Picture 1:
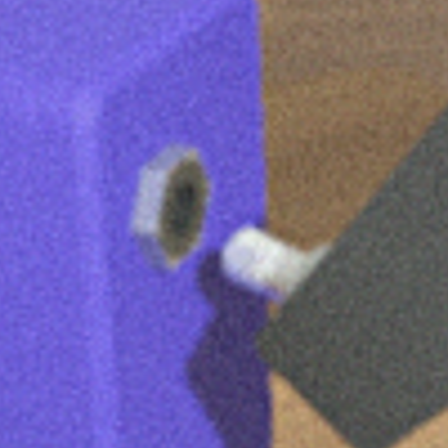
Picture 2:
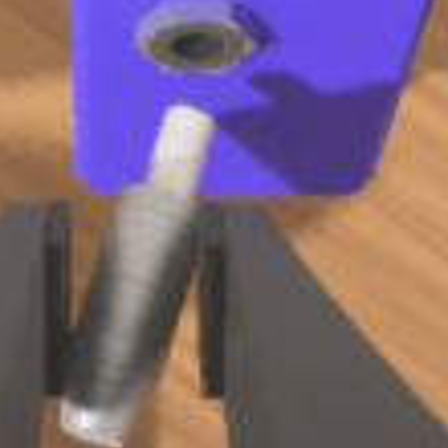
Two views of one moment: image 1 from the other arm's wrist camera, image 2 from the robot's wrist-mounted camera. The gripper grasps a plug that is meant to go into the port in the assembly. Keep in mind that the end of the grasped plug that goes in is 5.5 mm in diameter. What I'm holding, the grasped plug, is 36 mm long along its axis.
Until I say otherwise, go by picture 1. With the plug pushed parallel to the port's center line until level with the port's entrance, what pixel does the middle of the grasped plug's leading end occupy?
(184,241)

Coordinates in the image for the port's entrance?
(183,208)

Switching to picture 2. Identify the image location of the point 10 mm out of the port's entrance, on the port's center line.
(197,129)

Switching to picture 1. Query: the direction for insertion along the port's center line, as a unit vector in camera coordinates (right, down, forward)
[-0.91, -0.17, 0.38]

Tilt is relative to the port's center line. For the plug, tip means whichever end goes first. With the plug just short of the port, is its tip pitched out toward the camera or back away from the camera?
Back away from the camera

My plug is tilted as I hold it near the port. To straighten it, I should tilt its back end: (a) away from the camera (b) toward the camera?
a

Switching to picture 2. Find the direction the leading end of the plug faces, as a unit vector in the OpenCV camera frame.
[0.30, -0.86, 0.41]

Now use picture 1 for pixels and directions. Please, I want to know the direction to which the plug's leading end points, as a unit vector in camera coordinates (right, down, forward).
[-0.75, -0.38, 0.54]

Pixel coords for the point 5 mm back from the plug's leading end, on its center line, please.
(271,268)

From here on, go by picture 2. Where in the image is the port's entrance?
(196,46)

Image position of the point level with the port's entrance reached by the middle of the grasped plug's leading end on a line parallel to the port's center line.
(192,63)

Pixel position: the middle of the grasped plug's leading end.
(193,111)

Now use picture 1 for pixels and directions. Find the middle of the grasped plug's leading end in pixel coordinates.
(235,250)

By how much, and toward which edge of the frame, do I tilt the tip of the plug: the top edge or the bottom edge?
13° toward the bottom edge

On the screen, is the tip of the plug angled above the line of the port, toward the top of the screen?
Yes

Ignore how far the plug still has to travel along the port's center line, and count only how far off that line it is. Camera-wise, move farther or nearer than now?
Nearer

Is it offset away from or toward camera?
Away

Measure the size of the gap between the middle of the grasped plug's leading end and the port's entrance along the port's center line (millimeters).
6.0 mm

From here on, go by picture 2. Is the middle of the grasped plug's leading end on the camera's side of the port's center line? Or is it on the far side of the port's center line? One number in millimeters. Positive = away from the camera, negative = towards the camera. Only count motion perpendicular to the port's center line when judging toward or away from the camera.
3.6
